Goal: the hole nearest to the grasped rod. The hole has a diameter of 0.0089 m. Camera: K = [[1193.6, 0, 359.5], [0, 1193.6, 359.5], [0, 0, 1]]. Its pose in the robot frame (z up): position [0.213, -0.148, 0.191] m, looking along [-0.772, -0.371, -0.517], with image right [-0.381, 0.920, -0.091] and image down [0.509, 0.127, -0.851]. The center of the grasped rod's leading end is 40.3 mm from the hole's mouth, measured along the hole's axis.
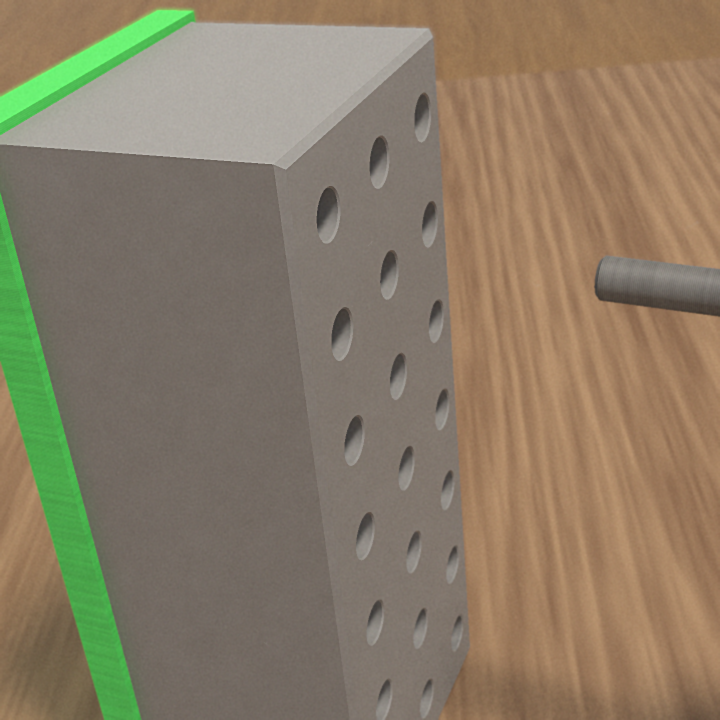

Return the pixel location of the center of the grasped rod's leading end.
(599, 277)
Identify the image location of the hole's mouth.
(389, 274)
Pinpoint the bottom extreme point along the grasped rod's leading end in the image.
(596, 296)
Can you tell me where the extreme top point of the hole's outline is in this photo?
(392, 251)
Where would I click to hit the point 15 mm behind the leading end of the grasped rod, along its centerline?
(684, 288)
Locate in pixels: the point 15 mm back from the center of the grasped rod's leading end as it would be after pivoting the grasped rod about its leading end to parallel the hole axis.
(685, 286)
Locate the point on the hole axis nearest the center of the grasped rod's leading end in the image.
(598, 297)
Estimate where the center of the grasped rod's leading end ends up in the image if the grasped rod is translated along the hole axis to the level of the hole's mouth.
(388, 256)
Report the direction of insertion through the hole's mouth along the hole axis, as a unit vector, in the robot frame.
[0.00, -1.00, 0.00]
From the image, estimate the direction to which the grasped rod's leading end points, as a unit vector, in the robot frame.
[-0.04, -1.00, 0.00]
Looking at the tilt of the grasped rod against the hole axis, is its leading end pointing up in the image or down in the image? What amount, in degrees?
up, 1 deg
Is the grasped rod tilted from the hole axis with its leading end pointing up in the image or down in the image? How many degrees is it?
up, 1 deg
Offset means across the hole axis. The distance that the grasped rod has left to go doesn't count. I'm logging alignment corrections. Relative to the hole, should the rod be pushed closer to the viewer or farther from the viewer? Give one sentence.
It should be pushed farther from the viewer.
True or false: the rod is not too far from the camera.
True
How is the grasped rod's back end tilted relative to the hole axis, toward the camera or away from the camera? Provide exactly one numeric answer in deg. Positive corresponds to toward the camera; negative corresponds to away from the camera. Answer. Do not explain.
2
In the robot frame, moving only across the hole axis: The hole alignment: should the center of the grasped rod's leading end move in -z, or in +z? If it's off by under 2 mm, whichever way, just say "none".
-z
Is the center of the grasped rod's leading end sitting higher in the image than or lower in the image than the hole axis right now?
higher
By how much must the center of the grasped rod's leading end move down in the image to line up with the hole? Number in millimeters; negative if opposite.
3.5
